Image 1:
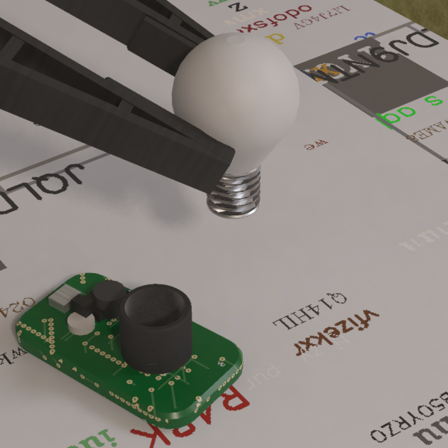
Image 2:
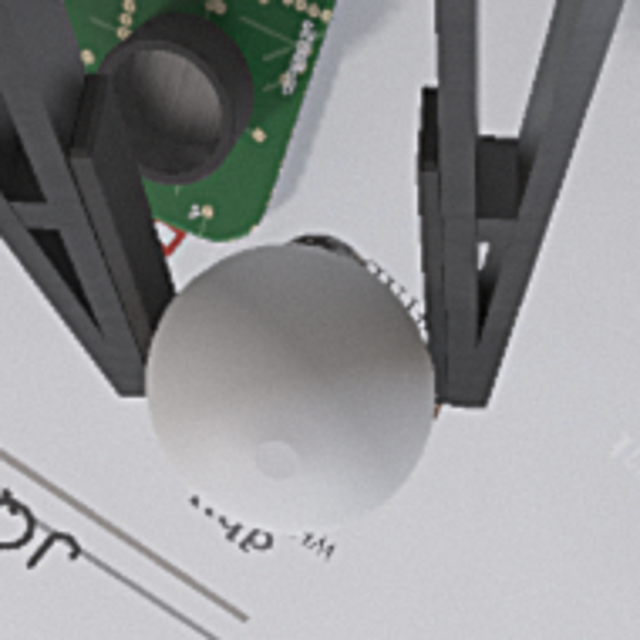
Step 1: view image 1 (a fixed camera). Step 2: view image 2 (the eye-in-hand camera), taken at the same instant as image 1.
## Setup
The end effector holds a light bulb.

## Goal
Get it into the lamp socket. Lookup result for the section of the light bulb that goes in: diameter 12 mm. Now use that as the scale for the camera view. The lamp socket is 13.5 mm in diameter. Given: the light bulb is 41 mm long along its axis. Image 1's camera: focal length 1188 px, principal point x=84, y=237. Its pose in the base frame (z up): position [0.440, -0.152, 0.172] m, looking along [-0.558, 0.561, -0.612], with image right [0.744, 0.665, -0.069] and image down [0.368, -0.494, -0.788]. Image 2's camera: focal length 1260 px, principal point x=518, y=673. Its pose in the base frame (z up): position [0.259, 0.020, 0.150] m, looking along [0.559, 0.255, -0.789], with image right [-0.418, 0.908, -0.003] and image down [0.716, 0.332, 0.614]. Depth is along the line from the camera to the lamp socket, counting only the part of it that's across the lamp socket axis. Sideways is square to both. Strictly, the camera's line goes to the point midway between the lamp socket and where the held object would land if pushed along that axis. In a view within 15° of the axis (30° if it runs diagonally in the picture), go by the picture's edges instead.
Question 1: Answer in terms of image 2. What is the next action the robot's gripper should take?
Shift the light bulb 23.2 mm to the left. Then slide it straight in.

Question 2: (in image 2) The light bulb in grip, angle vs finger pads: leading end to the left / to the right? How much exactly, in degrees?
Left, 2.0°

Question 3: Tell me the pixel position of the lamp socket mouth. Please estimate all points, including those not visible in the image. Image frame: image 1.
x=154, y=306

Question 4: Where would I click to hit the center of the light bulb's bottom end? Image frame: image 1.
x=233, y=205

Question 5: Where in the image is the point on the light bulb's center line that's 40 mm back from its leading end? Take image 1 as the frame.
x=236, y=42

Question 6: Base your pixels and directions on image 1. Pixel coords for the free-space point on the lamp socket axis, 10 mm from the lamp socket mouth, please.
x=153, y=271

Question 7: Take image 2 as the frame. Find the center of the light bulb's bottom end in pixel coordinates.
x=320, y=284

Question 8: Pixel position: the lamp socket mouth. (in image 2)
x=163, y=113

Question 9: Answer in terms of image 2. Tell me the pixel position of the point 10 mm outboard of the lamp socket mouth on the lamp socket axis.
x=142, y=138

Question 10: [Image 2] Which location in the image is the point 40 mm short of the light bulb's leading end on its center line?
x=277, y=457

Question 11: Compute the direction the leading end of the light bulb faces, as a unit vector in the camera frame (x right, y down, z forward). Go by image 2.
[-0.03, -0.61, 0.79]

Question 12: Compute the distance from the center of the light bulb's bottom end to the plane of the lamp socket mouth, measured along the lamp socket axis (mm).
16.4 mm

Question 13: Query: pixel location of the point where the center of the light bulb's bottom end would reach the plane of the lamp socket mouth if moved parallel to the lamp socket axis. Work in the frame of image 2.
x=337, y=234

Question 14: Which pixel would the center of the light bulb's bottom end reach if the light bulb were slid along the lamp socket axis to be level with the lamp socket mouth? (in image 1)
x=232, y=262
